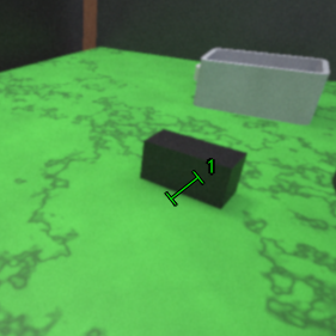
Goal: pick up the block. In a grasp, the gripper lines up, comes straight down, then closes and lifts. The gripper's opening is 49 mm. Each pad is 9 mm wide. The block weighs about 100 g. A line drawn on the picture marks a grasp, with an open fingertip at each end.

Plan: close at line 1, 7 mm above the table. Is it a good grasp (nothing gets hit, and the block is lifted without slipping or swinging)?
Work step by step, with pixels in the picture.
Open fingertips: (171, 198) and (198, 177)
Way in: a finger hits the block at (201, 141).
Answer: No.
